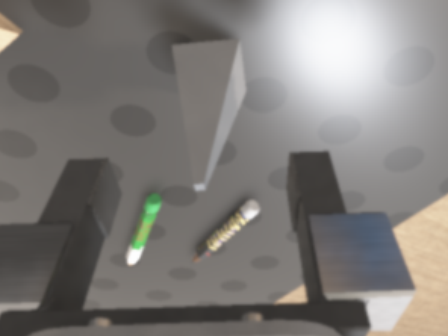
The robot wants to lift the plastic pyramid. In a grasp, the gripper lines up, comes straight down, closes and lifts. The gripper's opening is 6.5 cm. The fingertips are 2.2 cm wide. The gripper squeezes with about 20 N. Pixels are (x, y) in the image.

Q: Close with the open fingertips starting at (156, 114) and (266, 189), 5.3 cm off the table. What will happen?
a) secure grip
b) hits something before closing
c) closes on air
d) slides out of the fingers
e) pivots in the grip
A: a
